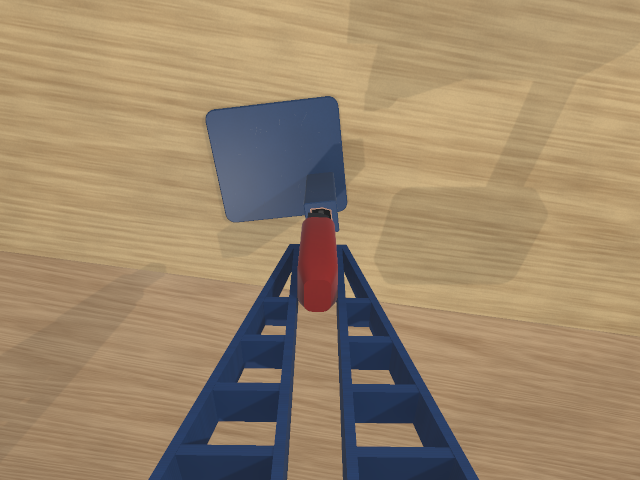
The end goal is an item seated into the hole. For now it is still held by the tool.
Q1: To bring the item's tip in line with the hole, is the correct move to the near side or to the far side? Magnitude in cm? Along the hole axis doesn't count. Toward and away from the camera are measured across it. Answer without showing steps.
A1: far side, 1.2 cm
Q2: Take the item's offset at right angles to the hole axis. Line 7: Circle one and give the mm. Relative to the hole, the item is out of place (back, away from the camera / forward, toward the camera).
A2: Forward, toward the camera, 12 mm
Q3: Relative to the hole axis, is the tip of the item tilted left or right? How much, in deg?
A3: 0°
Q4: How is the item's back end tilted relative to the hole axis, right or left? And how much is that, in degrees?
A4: 0°
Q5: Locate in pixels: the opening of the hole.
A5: [321, 218]
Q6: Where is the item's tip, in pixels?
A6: [318, 223]
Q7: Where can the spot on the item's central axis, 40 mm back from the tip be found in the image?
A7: [317, 280]
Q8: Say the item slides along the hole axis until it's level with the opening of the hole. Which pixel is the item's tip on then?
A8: [318, 192]
